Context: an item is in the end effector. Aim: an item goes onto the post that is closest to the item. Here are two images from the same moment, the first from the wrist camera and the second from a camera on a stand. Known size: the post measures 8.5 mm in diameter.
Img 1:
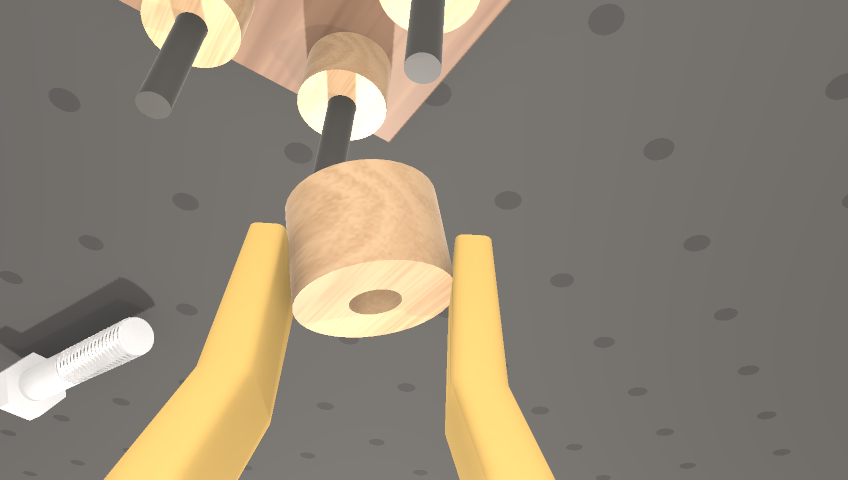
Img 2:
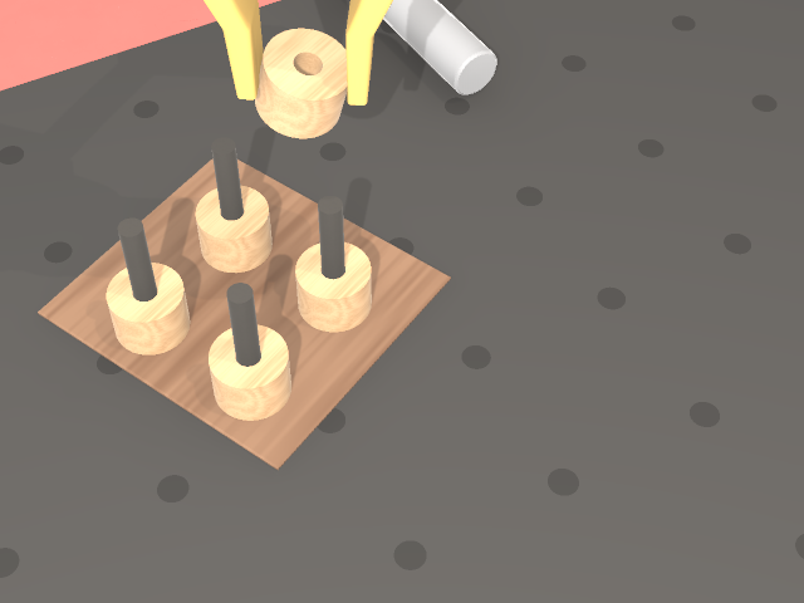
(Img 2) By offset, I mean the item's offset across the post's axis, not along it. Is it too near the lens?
No
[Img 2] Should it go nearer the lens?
Yes
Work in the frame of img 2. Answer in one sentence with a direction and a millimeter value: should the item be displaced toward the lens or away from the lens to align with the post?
It should be displaced 3 mm toward the lens.
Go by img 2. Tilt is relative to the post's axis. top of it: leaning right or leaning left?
right
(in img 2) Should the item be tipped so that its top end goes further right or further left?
left
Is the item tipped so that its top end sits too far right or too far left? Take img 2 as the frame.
right
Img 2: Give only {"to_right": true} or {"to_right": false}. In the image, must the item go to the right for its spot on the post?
{"to_right": true}
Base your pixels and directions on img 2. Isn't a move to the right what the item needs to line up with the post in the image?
Yes
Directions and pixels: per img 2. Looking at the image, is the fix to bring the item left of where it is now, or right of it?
The fix is to bring it right.
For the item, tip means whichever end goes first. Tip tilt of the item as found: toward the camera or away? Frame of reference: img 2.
As found, the tip is tilted 9.8° away from the camera.
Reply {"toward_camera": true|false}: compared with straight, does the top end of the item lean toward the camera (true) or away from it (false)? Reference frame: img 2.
{"toward_camera": true}
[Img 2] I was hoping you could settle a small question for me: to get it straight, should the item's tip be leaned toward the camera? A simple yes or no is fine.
Yes
